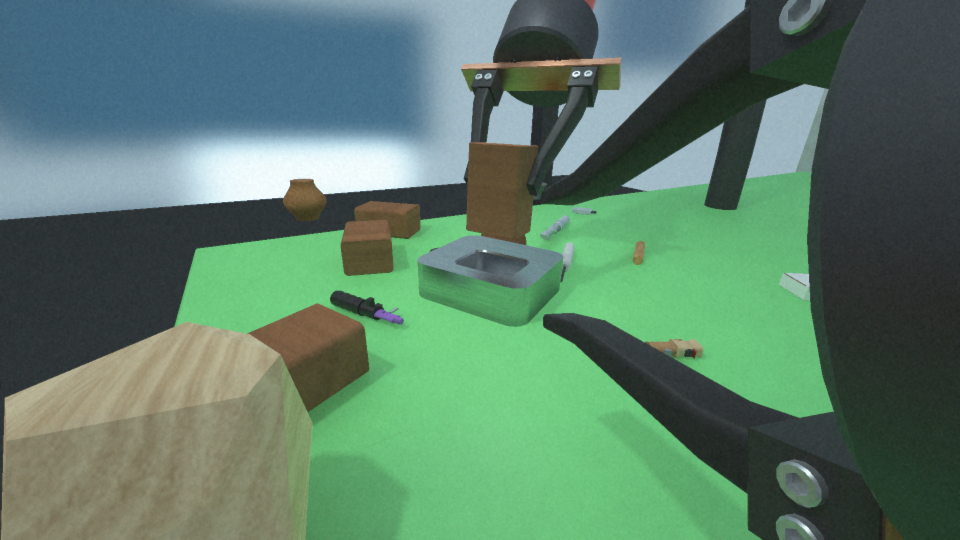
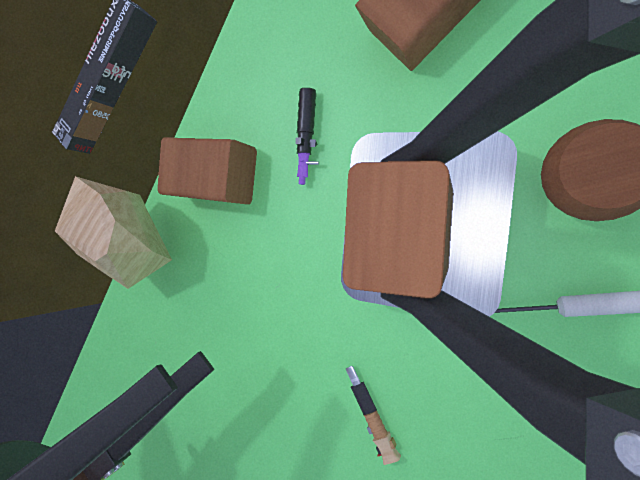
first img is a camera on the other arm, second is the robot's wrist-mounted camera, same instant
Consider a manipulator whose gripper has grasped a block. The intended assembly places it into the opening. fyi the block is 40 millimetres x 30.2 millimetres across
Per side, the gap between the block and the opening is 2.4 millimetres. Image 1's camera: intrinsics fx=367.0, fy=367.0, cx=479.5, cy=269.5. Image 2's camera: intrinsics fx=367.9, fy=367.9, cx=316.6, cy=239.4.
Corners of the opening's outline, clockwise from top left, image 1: [453, 262], [478, 249], [530, 261], [508, 277]
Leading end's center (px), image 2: [415, 229]
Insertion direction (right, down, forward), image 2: [0.41, -0.02, 0.91]
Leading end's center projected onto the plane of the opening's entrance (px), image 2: [422, 229]
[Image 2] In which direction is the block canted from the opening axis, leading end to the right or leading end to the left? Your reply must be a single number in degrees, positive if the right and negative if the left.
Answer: -3
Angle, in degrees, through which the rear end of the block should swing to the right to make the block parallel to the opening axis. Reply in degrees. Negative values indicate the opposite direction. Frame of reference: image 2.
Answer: -3
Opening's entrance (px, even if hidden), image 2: [403, 230]
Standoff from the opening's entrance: 20.9 mm
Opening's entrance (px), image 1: [492, 261]
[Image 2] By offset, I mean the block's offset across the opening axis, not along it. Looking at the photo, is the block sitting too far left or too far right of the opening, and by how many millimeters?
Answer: Too far right, 9.8 mm
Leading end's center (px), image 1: [498, 230]
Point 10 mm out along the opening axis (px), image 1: [492, 248]
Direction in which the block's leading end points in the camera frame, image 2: [0.37, -0.02, 0.93]
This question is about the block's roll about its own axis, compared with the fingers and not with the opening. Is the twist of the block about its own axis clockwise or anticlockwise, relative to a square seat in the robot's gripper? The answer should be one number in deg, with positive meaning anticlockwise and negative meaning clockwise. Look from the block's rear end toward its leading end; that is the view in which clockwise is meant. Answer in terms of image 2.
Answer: -4
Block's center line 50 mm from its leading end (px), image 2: [397, 228]
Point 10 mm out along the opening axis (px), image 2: [399, 230]
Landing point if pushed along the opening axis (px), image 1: [497, 257]
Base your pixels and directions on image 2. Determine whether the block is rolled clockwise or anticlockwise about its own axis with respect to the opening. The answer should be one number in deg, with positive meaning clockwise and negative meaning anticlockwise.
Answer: -2
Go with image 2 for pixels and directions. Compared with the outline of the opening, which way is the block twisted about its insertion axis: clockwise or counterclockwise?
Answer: It's twisted counterclockwise.
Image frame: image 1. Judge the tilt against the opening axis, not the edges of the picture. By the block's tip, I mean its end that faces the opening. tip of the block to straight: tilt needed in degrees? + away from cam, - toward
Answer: +3°
